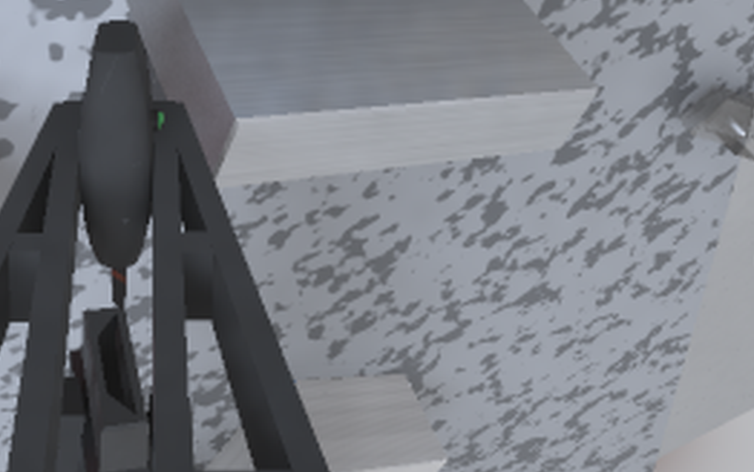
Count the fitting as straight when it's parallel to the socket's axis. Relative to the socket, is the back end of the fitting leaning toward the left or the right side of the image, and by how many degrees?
Toward the left side, 3 degrees
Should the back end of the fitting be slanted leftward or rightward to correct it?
It should be slanted rightward.
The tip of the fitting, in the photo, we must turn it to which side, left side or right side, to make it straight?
left
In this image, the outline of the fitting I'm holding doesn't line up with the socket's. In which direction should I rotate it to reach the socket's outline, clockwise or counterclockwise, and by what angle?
Counterclockwise, 10°.
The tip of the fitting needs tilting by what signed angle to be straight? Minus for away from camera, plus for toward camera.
-11°
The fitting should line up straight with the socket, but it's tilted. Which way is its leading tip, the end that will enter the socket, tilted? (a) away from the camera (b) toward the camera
b
